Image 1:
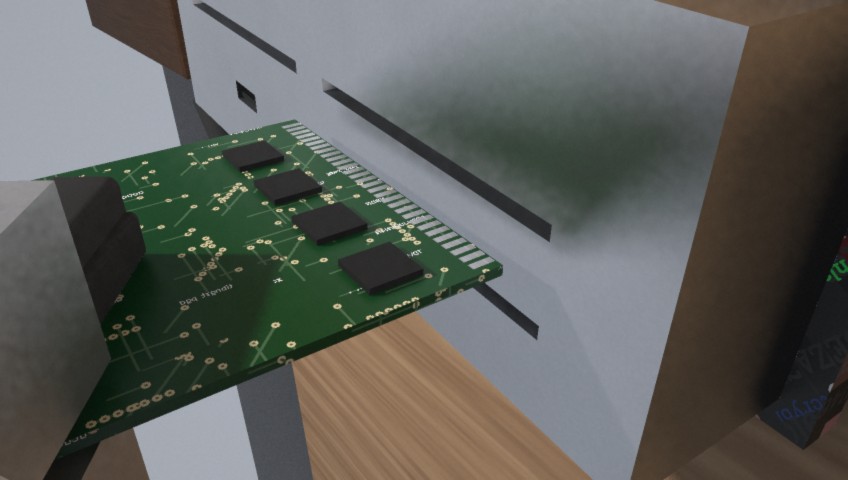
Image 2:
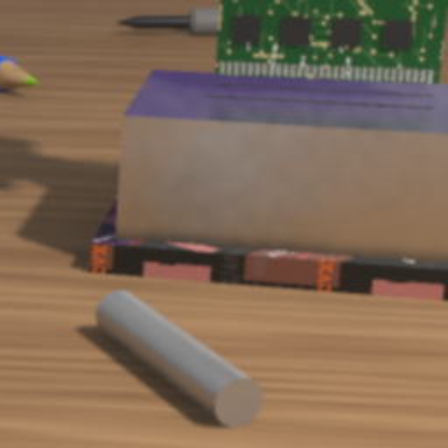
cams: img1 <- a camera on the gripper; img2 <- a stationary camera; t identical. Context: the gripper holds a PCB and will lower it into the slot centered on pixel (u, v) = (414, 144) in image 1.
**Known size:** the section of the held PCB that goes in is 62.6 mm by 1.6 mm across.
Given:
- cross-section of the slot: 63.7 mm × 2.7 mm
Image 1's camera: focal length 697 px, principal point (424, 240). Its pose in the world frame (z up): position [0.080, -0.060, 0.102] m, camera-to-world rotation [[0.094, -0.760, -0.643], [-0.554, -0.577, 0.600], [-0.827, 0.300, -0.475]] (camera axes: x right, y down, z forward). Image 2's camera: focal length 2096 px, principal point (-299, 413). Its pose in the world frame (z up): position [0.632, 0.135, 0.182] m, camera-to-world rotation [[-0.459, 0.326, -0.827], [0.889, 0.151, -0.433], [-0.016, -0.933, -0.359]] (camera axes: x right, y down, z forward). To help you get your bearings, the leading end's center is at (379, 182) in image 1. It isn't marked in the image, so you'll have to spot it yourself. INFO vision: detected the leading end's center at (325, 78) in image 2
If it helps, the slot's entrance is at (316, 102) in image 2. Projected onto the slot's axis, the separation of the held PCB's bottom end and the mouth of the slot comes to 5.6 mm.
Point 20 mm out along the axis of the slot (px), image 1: (300, 176)
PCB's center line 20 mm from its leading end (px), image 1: (264, 216)
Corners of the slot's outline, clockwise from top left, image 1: (322, 77), (551, 224), (549, 242), (323, 91)
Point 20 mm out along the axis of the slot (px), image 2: (323, 33)
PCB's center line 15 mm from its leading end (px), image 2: (330, 27)
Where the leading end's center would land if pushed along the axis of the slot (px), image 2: (323, 98)
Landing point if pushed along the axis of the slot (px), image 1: (408, 173)
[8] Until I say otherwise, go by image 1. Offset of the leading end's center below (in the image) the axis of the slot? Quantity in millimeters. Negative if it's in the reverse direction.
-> +4.2
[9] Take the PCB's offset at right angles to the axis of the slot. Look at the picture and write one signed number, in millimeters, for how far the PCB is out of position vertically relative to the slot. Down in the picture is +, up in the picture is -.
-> +4.2 mm
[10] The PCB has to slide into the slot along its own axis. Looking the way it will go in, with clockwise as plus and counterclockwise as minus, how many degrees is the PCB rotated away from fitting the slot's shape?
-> -2°
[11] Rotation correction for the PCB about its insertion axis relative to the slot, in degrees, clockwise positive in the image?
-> +2
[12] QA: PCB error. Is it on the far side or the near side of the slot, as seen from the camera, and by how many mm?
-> Far side, 4.3 mm
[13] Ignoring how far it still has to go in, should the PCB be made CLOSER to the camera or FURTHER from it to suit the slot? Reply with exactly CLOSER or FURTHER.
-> CLOSER
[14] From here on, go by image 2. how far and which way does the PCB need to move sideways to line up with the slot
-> 1.8 mm left
